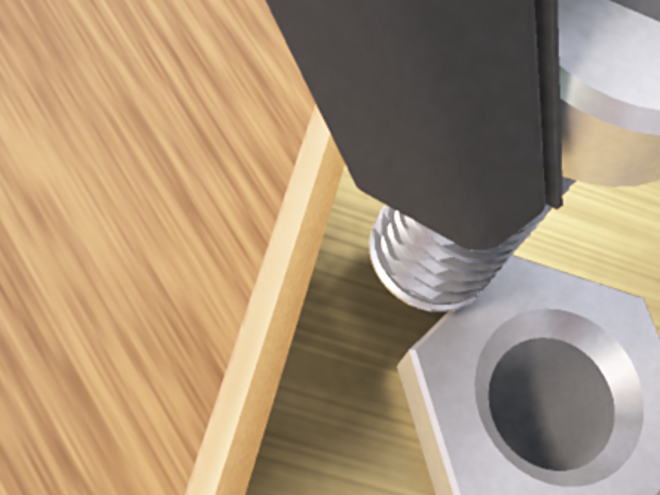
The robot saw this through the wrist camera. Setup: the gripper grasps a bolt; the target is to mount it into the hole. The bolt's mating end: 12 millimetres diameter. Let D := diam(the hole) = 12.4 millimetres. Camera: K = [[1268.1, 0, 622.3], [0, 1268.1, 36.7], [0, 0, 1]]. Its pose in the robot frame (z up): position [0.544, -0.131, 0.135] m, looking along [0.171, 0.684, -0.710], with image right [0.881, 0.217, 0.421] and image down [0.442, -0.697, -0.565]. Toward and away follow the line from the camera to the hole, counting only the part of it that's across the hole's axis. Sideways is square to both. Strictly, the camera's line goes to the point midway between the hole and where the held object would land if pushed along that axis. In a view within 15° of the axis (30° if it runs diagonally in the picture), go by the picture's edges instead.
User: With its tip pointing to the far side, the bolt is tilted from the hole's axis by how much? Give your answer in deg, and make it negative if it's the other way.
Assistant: -5
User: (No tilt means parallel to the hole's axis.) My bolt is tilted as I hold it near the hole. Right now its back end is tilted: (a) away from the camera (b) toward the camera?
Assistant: a
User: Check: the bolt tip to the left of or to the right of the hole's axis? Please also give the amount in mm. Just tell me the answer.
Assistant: Left, 17 mm
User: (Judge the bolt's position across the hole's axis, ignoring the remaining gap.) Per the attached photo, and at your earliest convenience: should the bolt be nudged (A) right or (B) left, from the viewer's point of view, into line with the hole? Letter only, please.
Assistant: A
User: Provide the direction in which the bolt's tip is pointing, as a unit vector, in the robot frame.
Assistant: [-0.03, -0.07, -1.00]
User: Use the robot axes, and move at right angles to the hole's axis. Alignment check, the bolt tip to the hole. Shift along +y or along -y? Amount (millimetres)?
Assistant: -y, 7 mm
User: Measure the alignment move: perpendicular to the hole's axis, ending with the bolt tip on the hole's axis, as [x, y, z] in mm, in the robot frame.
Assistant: [15.8, -7.0, 0.0]
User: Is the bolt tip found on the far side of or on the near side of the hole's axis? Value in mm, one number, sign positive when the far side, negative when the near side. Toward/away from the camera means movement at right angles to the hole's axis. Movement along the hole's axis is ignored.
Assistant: 1
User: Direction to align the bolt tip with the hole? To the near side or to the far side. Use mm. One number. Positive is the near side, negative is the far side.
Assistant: 1
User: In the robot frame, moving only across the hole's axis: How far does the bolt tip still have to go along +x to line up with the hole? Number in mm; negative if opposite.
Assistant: 16
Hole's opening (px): [561, 394]
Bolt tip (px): [428, 255]
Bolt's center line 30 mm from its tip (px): [573, 61]
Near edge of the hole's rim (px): [522, 444]
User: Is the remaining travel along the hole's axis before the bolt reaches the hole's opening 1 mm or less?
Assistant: Yes
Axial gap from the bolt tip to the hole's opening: 1 mm
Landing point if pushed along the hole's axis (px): [426, 258]
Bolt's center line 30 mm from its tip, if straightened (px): [555, 76]
